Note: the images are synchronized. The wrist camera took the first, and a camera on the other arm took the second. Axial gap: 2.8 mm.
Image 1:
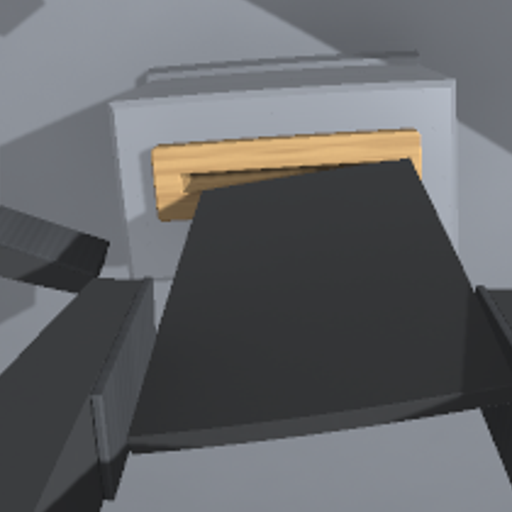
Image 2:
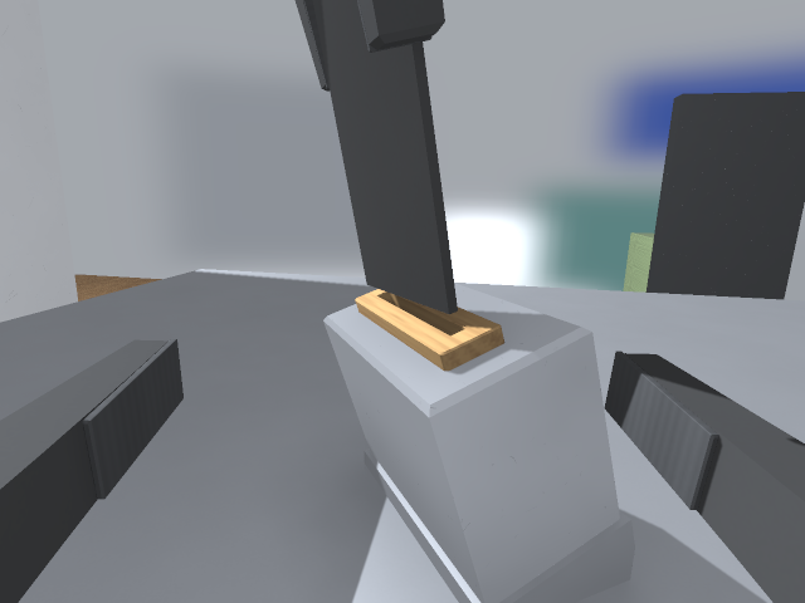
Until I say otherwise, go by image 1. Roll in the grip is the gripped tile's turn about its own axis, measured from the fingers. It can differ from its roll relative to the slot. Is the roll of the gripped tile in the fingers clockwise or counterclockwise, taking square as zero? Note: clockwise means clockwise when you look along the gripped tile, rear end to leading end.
counterclockwise

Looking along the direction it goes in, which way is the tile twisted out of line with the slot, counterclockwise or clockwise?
It's twisted 6° counterclockwise out of line.

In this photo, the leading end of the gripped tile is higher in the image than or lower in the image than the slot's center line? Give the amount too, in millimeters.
higher, 0.1 mm

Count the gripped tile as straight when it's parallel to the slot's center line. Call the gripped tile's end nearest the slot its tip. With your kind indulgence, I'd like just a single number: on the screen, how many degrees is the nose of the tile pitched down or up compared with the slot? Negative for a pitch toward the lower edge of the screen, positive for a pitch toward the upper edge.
+7°

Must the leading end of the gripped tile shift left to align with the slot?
yes

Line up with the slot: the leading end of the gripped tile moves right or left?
left
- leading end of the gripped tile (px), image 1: (306, 179)
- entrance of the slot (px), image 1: (287, 177)
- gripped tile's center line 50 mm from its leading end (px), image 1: (313, 302)
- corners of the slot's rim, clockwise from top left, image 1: (180, 174), (393, 161), (394, 180), (182, 193)
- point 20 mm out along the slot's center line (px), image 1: (286, 201)
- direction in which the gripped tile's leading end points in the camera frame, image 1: [-0.01, -0.38, 0.92]
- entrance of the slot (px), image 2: (414, 309)
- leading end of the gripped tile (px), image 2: (406, 296)
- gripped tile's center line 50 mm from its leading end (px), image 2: (373, 94)
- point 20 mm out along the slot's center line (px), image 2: (394, 236)
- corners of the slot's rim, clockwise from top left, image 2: (377, 295), (388, 290), (465, 328), (450, 335)
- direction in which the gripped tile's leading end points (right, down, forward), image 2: [0.17, 0.94, 0.31]
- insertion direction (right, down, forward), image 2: [0.27, 0.90, 0.34]
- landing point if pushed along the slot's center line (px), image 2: (409, 306)
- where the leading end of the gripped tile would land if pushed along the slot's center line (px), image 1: (306, 176)
